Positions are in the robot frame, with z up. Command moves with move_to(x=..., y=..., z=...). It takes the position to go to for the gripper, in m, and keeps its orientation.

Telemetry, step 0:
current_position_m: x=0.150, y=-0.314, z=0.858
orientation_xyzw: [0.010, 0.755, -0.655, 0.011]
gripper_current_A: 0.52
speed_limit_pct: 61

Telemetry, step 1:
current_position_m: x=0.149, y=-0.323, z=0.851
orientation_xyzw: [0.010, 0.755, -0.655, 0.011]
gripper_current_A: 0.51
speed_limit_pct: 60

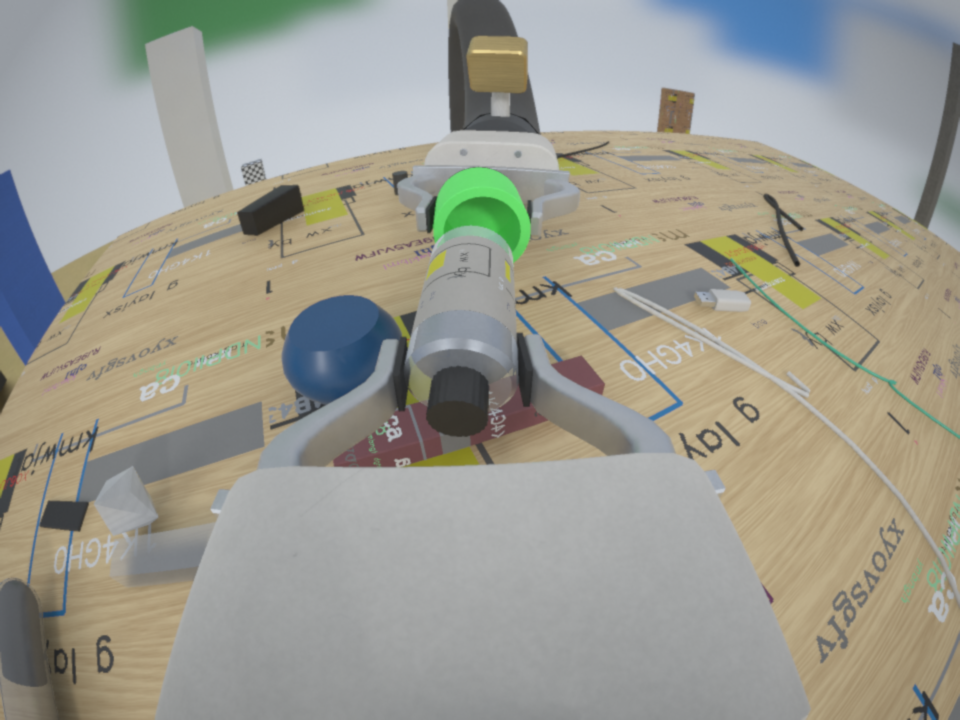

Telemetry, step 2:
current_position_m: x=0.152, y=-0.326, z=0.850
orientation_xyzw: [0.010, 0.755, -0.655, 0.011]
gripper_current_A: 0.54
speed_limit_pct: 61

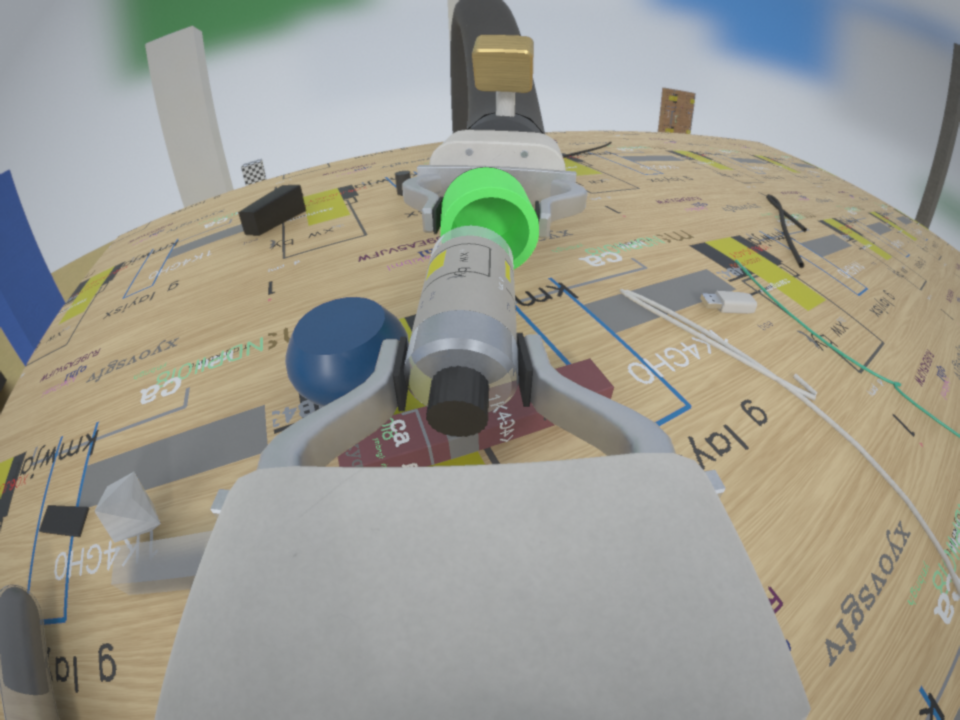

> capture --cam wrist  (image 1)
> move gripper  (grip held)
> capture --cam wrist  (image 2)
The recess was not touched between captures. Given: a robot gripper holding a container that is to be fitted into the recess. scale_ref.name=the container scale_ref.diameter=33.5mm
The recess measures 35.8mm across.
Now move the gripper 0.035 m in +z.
move_to(x=0.152, y=-0.326, z=0.885)
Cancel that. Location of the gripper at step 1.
x=0.149, y=-0.323, z=0.851
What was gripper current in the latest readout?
0.54 A
